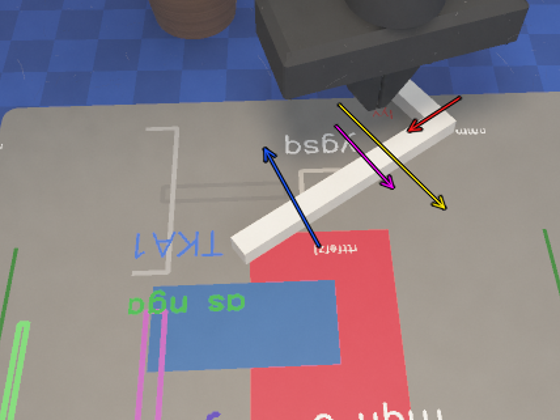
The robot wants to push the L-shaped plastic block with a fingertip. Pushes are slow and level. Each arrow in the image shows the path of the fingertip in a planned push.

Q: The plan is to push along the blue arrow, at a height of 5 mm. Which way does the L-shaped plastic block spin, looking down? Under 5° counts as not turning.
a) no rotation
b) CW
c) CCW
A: b

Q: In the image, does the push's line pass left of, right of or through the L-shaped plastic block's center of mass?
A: Left of it

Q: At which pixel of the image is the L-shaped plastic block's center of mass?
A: (363, 160)

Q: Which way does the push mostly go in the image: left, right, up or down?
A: up
